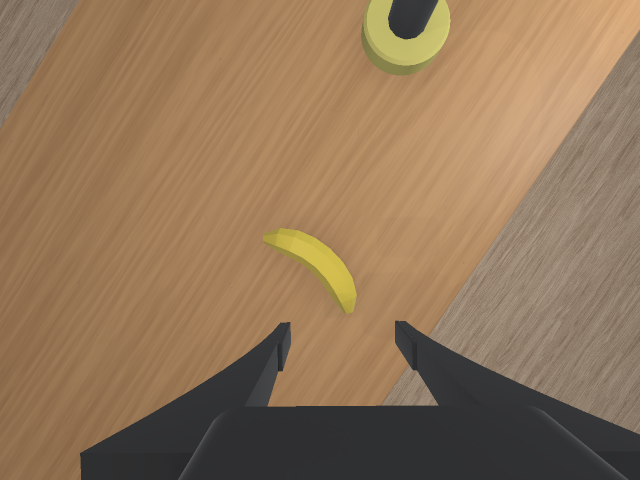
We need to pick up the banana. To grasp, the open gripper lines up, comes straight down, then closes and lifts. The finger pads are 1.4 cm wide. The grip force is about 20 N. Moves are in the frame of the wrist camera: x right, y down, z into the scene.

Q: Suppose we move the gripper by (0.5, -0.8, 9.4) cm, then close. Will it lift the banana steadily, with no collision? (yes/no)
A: no

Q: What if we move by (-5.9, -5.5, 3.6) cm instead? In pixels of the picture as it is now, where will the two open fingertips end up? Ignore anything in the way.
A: (218, 244) and (303, 243)

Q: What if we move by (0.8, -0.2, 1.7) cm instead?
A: (305, 321) and (399, 320)
